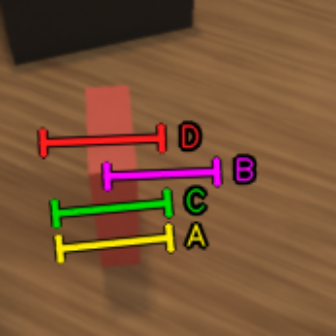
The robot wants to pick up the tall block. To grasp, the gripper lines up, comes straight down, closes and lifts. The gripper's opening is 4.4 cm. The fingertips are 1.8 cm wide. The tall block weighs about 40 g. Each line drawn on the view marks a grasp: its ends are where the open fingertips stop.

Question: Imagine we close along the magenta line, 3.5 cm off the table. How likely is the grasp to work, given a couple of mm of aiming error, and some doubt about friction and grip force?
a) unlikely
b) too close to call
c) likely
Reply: a
